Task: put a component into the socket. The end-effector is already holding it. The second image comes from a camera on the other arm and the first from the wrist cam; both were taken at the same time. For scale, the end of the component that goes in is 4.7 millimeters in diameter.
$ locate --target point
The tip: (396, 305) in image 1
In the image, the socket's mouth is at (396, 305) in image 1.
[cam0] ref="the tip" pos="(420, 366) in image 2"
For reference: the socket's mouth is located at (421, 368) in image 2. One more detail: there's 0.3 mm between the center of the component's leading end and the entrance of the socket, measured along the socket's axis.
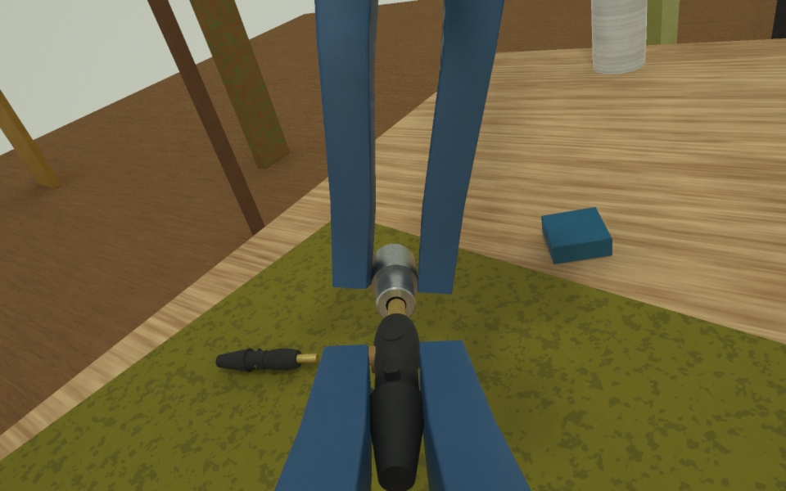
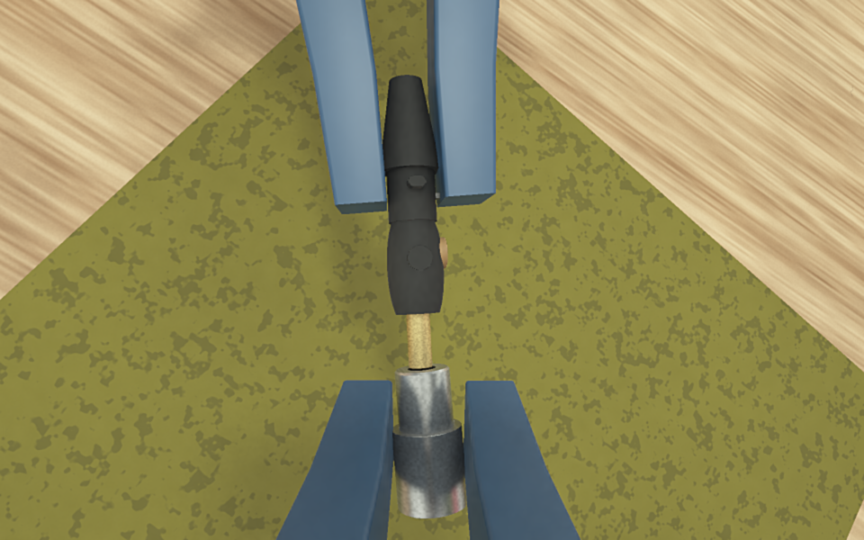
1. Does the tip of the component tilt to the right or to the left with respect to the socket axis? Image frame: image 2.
Left
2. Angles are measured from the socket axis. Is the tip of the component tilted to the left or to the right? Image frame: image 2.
The tip is tilted to the left.
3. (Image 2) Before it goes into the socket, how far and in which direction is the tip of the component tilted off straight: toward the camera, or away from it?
2° toward the camera
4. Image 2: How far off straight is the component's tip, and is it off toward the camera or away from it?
2°, toward the camera
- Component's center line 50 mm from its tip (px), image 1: (396, 447)
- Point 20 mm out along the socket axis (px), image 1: (398, 347)
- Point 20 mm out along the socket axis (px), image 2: (413, 267)
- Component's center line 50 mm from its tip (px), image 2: (407, 116)
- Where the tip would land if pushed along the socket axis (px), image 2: (420, 368)
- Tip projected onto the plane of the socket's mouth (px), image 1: (396, 305)
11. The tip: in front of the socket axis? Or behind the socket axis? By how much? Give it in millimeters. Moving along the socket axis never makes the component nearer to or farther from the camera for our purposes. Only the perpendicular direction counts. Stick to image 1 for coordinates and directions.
In front, 0.1 mm
